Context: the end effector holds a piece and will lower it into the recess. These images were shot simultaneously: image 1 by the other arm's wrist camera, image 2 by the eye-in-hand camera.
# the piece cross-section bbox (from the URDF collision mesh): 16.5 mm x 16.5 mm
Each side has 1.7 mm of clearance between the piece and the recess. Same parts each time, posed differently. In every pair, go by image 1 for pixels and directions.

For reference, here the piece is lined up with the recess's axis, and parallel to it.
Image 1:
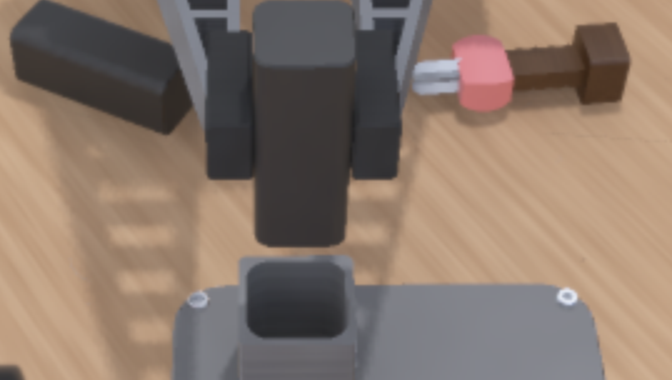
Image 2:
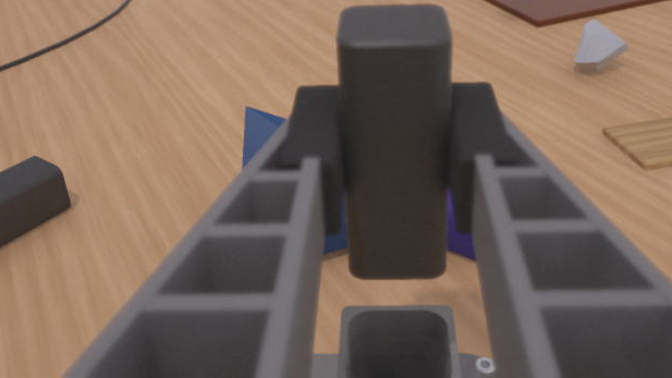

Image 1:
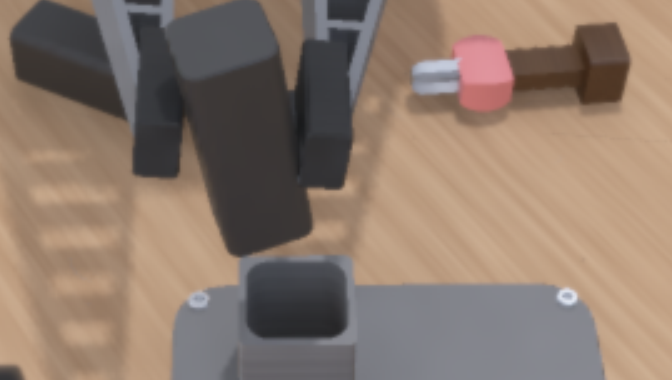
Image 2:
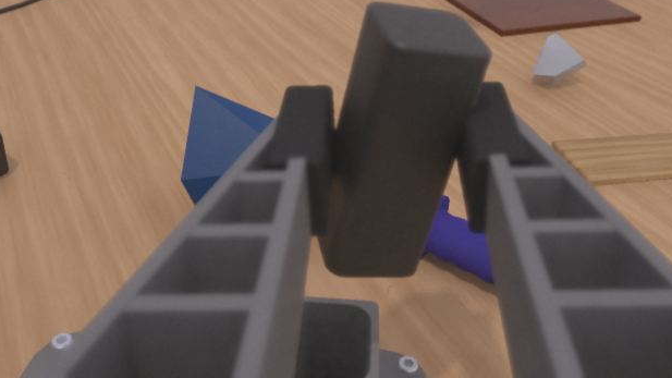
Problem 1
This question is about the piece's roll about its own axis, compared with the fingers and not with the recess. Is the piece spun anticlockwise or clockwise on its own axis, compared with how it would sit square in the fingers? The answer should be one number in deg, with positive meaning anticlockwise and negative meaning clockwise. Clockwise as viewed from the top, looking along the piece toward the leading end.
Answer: 15
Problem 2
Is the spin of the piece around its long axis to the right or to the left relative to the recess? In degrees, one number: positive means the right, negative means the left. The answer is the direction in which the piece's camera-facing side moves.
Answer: 15
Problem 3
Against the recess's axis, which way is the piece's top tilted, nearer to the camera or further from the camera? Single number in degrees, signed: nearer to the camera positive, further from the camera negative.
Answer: 0
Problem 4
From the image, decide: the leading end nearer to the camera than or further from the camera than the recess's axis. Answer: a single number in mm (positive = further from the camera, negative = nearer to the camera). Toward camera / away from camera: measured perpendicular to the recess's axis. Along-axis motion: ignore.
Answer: -0.4
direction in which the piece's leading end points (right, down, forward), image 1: [0.15, 0.60, 0.78]

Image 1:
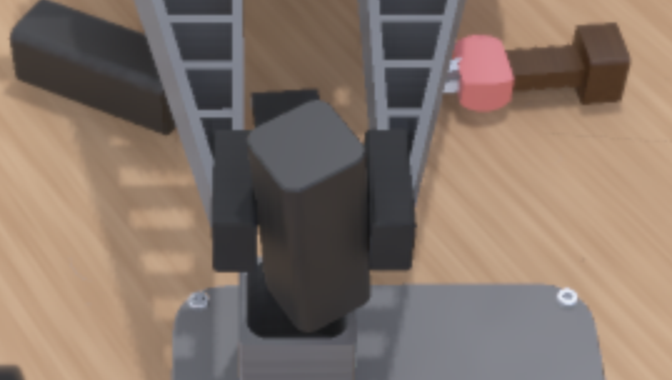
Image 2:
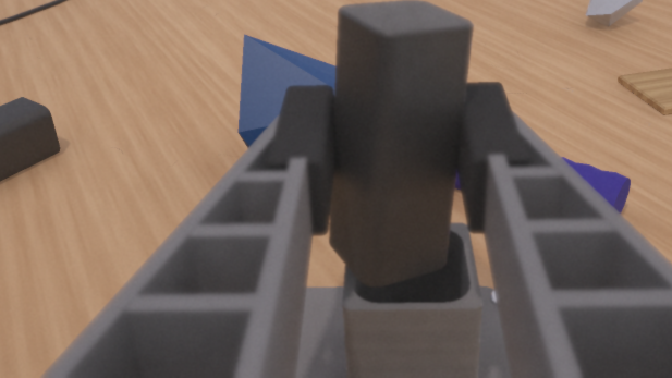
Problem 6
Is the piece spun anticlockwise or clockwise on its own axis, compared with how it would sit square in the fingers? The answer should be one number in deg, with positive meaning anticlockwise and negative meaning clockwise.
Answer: 29
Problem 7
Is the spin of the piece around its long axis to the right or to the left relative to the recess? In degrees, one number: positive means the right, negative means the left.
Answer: 29
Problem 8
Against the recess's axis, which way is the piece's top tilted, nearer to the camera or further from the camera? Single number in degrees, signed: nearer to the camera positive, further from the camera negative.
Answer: 5
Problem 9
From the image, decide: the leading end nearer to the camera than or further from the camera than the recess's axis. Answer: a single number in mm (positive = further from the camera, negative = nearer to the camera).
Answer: 0.6
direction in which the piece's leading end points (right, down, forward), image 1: [0.07, 0.53, 0.84]
